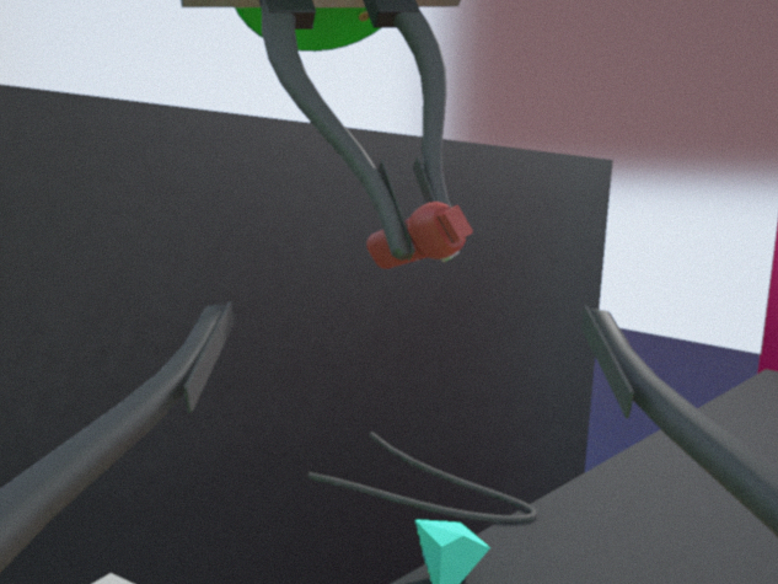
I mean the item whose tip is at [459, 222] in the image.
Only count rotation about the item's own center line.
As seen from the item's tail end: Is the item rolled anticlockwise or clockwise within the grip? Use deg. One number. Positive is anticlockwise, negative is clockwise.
-24

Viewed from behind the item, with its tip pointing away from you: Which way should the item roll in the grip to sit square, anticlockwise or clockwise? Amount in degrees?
anticlockwise, 24°

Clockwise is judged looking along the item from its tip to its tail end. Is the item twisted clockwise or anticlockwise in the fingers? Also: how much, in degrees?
anticlockwise, 24°

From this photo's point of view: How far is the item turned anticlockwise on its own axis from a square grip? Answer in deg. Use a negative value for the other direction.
24
